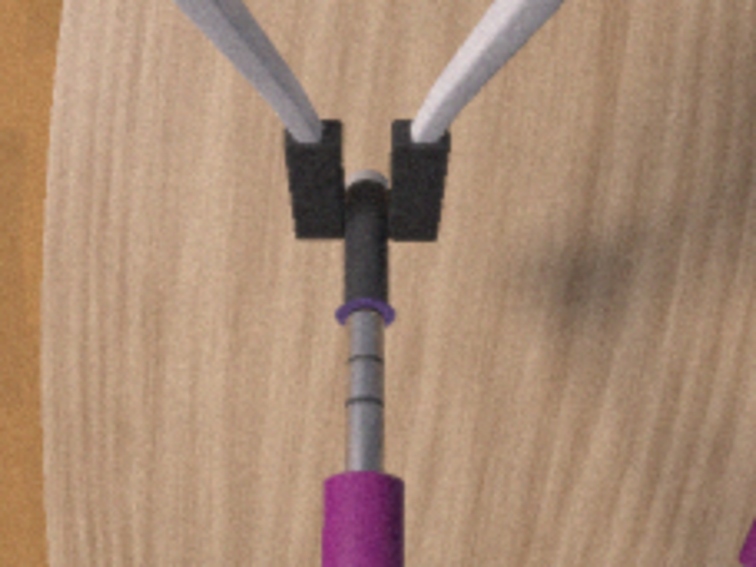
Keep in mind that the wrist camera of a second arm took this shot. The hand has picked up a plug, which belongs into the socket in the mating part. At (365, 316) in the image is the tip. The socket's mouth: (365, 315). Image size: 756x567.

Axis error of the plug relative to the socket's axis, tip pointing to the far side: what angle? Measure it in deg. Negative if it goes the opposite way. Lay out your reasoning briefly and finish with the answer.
Tip at (365, 316)
30 mm back along its center line: (364, 484)
If it were straight, that would be at (364, 484)
The difference has a component of 0.0 px to the near side
At about 1.99 px/mm, that's 0.0 / 1.99 = 0.0 mm
Its rear end leans asin(0.0 / 30) = 0° that way
Answer: 0

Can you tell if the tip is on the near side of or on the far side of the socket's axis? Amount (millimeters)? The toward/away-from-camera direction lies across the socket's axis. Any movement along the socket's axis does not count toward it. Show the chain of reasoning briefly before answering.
Tip at (365, 316), socket at (365, 315)
Gap along the axis ≈ 9.9 mm
Pushed straight in, it lands at (365, 268)
Its miss has a component of 47.2 px to the near side
Scale that way ≈ 2.85 px/mm
Offset = 47.2 / 2.85 = 16.6 mm
Answer: 16.6 mm to the near side

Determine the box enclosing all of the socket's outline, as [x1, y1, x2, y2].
[348, 306, 382, 323]

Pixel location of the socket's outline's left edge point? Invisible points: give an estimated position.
(348, 315)

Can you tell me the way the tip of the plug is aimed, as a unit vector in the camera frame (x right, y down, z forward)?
[0.01, -0.90, 0.43]

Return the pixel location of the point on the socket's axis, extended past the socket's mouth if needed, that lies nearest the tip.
(365, 360)
